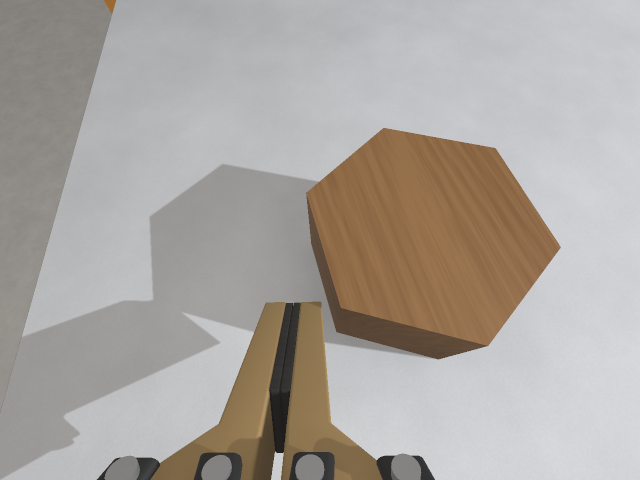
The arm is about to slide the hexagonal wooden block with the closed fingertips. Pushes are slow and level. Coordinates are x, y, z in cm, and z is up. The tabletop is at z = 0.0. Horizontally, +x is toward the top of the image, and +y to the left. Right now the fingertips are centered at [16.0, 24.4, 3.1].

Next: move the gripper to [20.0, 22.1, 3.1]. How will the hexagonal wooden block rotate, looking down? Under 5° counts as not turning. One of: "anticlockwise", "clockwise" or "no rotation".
clockwise
